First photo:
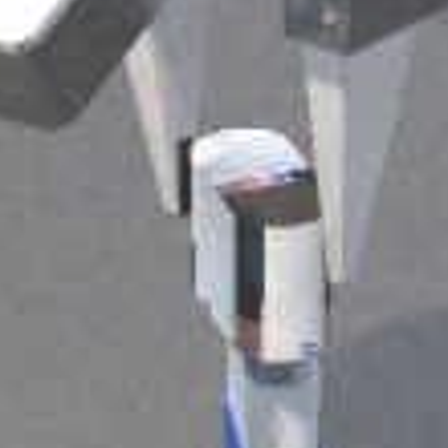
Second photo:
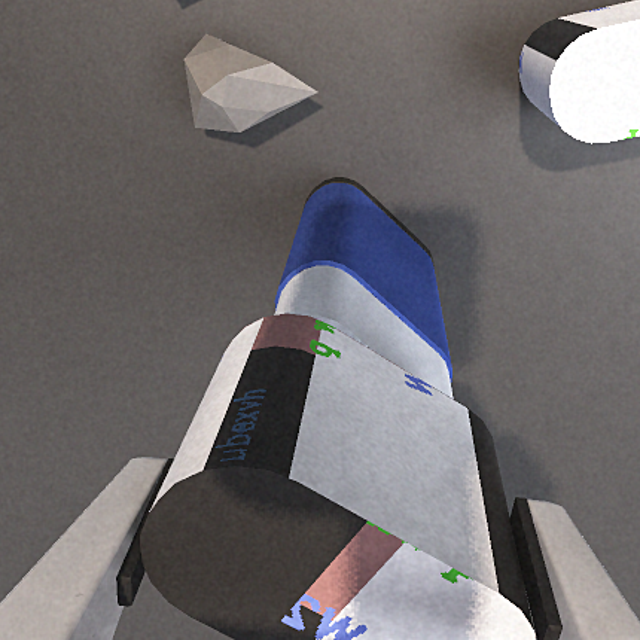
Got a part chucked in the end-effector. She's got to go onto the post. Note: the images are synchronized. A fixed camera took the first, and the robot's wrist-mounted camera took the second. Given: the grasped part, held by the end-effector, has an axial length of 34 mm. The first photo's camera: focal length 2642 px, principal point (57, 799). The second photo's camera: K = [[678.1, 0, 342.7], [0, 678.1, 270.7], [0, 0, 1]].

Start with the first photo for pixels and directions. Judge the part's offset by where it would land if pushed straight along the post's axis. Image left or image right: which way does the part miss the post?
Image left
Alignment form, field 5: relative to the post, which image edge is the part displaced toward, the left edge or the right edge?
Left edge
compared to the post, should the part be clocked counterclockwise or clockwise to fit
clockwise
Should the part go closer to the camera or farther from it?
Farther
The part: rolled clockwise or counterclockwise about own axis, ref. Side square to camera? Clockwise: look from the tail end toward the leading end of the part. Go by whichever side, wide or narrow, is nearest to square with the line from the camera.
counterclockwise
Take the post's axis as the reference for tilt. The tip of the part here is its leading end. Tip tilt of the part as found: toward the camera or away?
As found, the tip is tilted 2° away from the camera.
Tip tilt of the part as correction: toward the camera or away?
As correction, the tip should be tilted 2° toward the camera.
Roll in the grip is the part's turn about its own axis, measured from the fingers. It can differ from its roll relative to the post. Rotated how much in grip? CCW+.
-27°
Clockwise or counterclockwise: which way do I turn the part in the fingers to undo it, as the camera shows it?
counterclockwise
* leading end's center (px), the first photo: (260, 310)
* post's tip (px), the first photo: (272, 345)
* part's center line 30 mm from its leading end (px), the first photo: (261, 193)
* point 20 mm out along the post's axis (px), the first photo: (272, 269)
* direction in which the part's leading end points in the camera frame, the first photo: [0.04, 0.74, 0.67]
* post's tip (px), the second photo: (362, 403)
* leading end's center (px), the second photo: (357, 419)
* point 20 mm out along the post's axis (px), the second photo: (359, 483)
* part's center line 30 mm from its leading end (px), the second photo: (343, 576)
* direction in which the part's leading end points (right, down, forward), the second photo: [0.07, -0.38, 0.92]
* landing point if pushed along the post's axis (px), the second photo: (359, 376)
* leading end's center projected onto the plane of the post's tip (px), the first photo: (260, 355)
